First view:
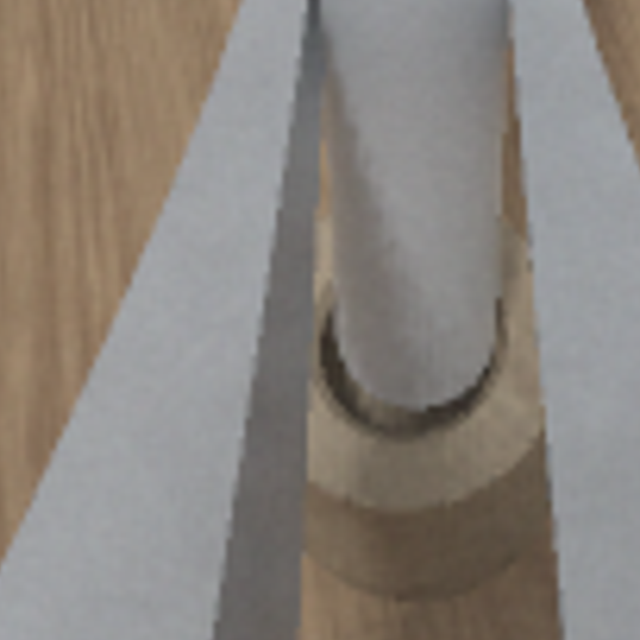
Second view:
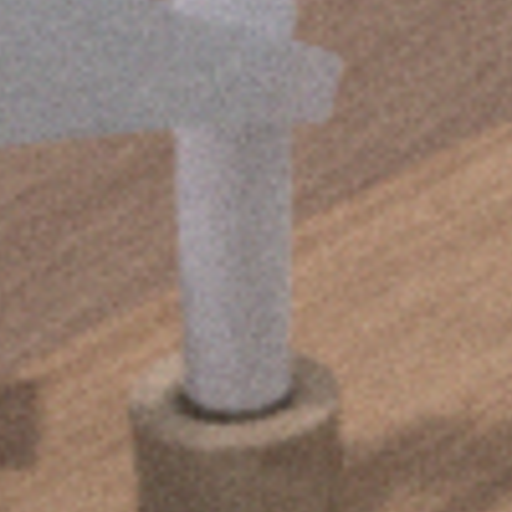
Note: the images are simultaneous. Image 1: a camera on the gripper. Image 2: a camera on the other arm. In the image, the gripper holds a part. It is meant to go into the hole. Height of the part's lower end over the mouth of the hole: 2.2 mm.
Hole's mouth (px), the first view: (406, 337)
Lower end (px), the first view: (416, 326)
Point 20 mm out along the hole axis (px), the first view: (394, 237)
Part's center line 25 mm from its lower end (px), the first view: (415, 195)
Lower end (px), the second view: (236, 381)
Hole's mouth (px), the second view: (233, 390)
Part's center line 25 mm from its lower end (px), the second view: (234, 248)
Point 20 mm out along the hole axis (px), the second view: (226, 283)
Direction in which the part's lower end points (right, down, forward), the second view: [-0.03, 0.81, 0.59]
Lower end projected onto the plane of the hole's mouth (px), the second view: (237, 393)
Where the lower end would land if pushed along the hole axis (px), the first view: (417, 336)
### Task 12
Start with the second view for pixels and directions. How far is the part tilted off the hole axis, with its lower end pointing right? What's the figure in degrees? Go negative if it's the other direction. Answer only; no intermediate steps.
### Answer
-2
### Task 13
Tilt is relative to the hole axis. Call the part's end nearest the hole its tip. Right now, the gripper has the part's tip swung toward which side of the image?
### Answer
Left
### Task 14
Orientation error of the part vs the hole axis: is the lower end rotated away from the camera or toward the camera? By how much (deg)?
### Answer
3° away
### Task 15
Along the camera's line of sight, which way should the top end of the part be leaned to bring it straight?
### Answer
Away from the camera
